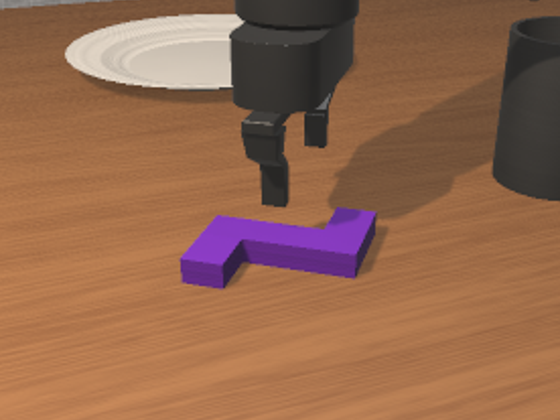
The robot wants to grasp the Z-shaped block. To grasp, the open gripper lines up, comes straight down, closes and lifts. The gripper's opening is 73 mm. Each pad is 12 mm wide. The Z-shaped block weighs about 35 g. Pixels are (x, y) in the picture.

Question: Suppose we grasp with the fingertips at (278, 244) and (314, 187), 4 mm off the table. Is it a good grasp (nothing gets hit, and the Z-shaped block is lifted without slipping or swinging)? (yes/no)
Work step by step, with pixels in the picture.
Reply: Way in: a finger hits the Z-shaped block at (288, 231).
Answer: no
